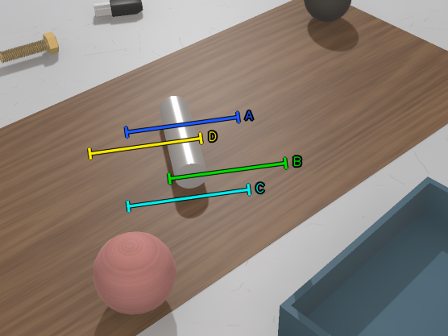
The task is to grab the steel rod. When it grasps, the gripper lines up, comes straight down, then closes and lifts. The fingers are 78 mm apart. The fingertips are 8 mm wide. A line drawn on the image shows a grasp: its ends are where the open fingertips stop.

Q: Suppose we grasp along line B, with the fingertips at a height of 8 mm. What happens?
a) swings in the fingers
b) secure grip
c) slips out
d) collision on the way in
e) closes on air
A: c
